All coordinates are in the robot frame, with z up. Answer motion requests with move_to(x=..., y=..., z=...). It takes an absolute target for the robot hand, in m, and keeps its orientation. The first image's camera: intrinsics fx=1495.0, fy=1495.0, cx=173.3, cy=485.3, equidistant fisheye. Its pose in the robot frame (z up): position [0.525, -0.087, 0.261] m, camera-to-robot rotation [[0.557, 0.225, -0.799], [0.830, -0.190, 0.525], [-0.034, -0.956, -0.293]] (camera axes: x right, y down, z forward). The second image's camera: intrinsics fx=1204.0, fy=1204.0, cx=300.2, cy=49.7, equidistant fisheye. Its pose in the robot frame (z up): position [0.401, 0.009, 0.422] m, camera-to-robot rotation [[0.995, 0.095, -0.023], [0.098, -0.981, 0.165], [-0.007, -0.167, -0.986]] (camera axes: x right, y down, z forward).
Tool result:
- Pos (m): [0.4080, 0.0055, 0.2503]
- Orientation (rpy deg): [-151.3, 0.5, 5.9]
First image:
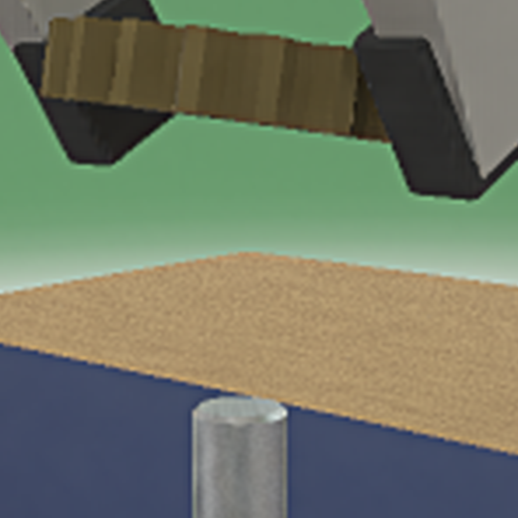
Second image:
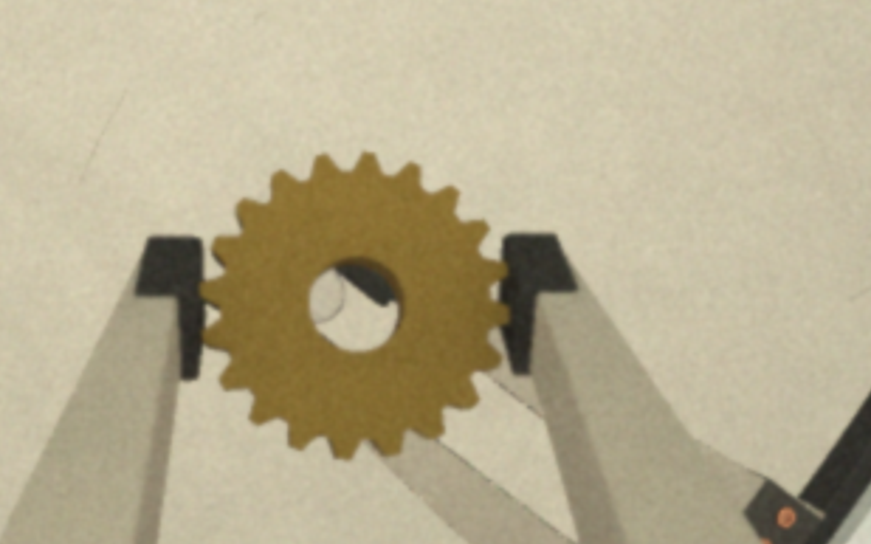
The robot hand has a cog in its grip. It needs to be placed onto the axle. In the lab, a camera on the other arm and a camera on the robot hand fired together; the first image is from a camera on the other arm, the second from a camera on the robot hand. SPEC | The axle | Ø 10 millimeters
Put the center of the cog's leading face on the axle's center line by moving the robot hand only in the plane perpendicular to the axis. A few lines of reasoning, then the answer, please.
Now at [0.4080, 0.0055, 0.2503]
Move by [-0.0048, 0.0012, 0.0000]
x: 0.4080 - 0.0048 = 0.4032
y: 0.0055 + 0.0012 = 0.0067
z: 0.2503 + 0.0000 = 0.2503
Answer: move_to(x=0.4032, y=0.0067, z=0.2503)
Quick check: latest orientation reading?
[-151.3, 0.5, 5.9]
